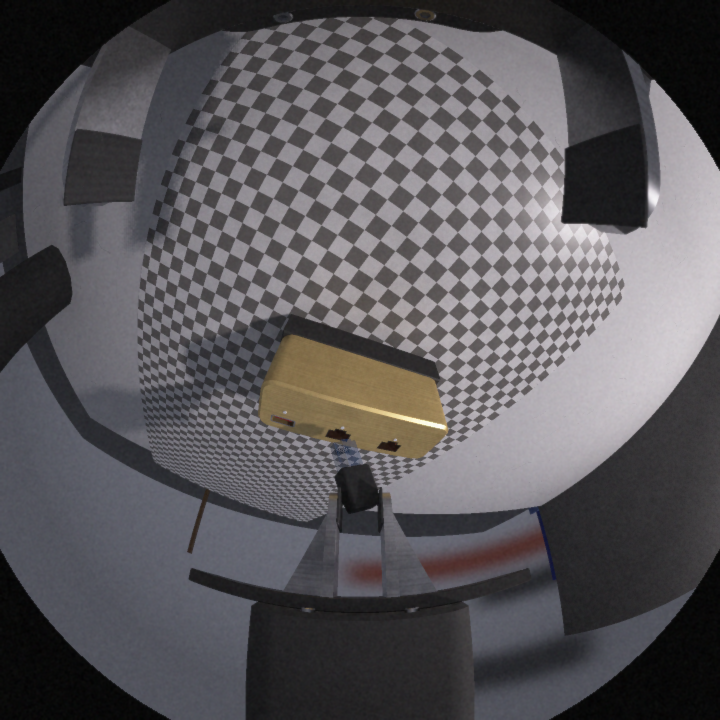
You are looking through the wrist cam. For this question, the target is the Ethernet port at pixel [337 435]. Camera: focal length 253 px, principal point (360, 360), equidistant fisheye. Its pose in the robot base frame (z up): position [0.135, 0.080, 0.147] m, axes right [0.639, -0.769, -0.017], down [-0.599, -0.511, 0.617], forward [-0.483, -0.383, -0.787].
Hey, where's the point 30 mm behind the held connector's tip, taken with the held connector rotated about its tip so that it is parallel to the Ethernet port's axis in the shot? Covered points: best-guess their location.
(338, 498)
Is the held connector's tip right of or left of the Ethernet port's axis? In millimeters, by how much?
Right, 2.8 mm
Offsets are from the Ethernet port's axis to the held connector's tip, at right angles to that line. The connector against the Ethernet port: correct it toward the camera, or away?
away
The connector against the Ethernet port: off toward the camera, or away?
toward the camera
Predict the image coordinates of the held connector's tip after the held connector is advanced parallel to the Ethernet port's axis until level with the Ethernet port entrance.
(343, 424)
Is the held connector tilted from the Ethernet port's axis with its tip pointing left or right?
Left
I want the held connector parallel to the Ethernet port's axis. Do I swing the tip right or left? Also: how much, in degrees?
Right, 20 degrees
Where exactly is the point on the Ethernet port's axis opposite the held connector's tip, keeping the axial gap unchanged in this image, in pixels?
(336, 454)
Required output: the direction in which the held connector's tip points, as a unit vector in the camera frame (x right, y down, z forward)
[-0.31, -0.69, 0.65]
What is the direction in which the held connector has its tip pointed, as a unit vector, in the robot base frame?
[-0.10, 0.34, -0.94]
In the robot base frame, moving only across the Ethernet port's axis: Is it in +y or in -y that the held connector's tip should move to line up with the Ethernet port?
-y
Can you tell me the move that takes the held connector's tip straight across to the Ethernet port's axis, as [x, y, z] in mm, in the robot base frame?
[-10.7, -3.8, 0.0]
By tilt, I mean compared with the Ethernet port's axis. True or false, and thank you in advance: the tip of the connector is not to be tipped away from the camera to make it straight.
False
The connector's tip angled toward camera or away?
toward
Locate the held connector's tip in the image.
(342, 444)
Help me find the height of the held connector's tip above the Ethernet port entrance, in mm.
12.5 mm
